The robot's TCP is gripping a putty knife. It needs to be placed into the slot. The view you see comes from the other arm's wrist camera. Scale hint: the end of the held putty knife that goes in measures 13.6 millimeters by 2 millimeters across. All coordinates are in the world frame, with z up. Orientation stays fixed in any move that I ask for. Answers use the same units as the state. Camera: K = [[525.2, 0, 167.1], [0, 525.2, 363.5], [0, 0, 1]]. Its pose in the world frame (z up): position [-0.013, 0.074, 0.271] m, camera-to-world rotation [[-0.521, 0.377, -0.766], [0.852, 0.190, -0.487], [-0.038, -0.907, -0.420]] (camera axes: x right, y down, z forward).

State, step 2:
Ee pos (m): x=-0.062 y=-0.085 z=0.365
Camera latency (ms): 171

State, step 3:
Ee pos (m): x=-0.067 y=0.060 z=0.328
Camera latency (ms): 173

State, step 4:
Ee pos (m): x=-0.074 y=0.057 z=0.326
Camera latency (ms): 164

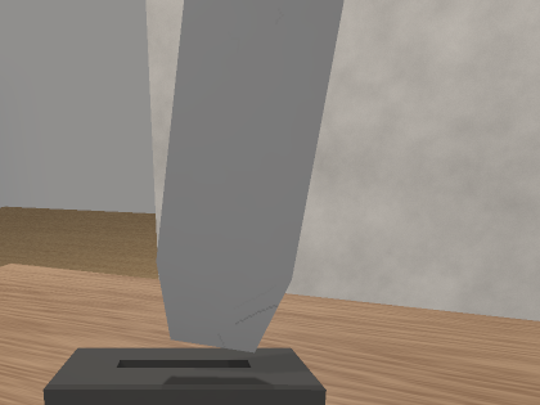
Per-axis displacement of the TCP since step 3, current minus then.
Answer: x=-0.007 y=-0.003 z=-0.002
